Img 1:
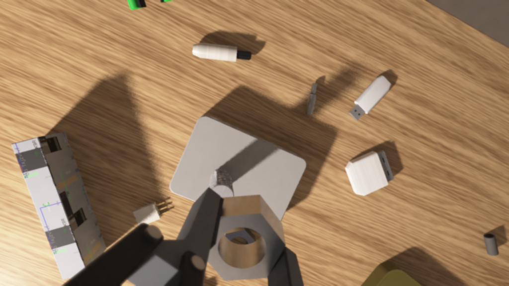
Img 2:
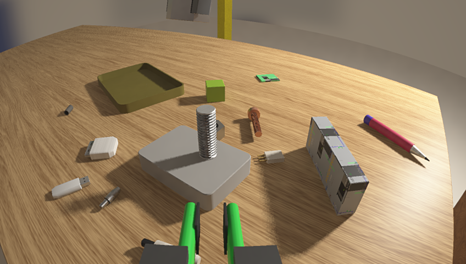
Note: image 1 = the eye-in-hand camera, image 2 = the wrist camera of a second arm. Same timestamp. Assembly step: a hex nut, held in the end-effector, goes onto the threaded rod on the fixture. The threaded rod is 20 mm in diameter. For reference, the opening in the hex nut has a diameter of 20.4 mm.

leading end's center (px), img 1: (243, 226)
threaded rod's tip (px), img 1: (221, 197)
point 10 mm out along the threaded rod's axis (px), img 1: (221, 201)
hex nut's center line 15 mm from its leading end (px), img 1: (242, 245)
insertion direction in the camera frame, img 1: [-0.10, -0.12, 0.99]
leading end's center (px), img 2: (187, 20)
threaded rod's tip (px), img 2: (205, 108)
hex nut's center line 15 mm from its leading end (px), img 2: (189, 2)
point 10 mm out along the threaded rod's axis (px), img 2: (205, 99)
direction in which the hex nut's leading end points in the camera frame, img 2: [-0.15, 0.91, 0.40]
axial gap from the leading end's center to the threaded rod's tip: 0.0879 m
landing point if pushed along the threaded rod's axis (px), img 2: (192, 113)
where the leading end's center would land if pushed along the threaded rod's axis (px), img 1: (234, 181)

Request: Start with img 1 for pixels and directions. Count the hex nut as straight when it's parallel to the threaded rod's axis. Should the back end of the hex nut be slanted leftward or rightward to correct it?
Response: It should be slanted rightward.

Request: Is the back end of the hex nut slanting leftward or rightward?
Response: It slants leftward.

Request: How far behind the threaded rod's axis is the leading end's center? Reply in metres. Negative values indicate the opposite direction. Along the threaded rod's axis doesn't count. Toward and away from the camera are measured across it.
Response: -0.0111

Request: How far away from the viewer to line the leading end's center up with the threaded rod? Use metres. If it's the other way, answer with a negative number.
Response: 0.0111

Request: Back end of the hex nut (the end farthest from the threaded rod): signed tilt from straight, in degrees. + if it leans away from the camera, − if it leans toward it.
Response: 10°

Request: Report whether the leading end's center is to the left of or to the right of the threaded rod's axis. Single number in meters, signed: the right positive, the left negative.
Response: 0.0110

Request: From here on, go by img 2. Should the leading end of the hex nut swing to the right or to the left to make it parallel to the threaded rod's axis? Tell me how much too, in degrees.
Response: right, 9°

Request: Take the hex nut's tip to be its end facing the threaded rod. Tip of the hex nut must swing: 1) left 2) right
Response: 2
